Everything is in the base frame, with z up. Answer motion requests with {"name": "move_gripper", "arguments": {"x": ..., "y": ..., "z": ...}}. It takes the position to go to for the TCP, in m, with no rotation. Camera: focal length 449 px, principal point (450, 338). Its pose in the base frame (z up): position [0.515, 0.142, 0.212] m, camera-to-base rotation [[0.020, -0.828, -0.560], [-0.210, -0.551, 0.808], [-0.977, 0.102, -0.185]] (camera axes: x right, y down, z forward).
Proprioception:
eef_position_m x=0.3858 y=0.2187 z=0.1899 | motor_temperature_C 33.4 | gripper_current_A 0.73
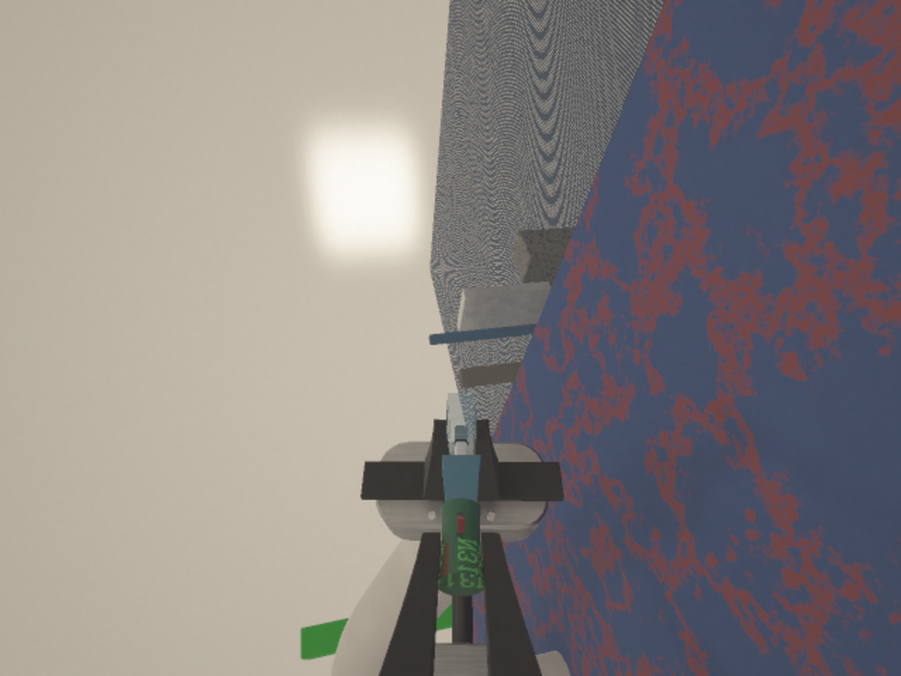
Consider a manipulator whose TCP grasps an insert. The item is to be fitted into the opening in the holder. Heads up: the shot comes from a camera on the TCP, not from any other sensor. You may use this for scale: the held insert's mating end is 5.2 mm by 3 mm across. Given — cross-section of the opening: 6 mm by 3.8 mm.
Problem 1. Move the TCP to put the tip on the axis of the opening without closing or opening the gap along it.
{"name": "move_gripper", "arguments": {"x": 0.3858, "y": 0.2187, "z": 0.1899}}
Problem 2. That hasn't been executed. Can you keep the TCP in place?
{"name": "move_gripper", "arguments": {"x": 0.3858, "y": 0.2187, "z": 0.1899}}
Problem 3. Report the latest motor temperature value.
33.4 C
